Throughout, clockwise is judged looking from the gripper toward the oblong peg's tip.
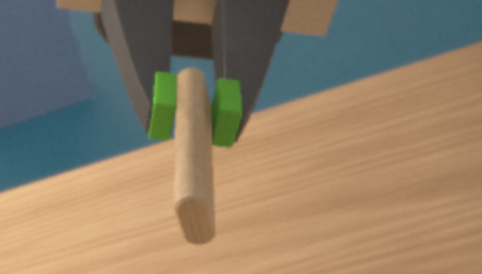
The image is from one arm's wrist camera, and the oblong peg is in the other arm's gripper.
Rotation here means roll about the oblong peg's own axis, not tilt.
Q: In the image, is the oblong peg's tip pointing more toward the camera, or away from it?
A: toward
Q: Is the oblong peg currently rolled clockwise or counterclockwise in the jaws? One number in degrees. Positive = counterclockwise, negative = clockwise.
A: -23
